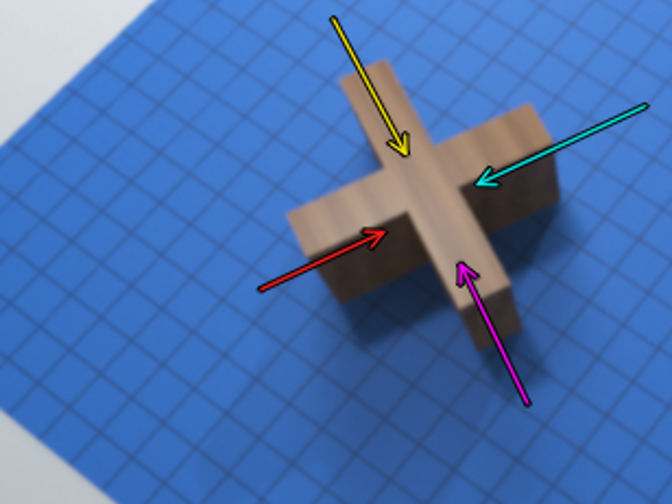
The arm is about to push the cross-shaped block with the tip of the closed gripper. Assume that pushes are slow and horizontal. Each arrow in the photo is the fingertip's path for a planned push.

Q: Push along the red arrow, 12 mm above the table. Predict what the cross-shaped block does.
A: It slides along with almost no turn.
